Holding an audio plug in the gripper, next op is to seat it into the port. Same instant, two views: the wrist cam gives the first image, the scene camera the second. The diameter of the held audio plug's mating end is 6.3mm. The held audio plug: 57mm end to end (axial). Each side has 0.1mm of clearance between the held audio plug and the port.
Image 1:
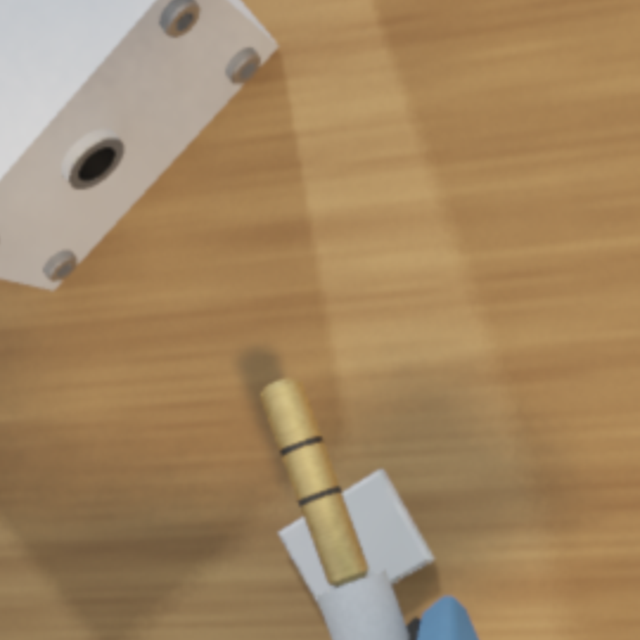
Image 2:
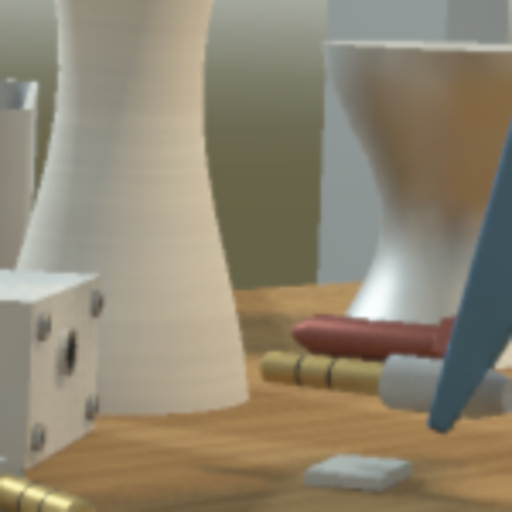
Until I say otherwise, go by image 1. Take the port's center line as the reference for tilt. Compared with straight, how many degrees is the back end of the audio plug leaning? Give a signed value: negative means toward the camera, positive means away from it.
+5°
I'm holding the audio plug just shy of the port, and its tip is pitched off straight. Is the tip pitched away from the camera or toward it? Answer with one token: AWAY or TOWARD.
TOWARD
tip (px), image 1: (278, 383)
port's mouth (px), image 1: (96, 164)
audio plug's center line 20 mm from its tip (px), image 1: (327, 516)
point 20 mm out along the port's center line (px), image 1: (183, 269)
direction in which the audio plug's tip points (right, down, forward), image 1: [-0.34, -0.94, -0.05]
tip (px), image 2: (265, 366)
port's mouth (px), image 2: (71, 352)
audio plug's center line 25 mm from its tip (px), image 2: (370, 379)
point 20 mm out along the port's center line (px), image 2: (164, 357)
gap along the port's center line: 41.2 mm
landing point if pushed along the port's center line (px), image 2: (71, 355)
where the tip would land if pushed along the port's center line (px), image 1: (98, 165)
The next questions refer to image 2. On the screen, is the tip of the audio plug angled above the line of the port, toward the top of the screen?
Yes
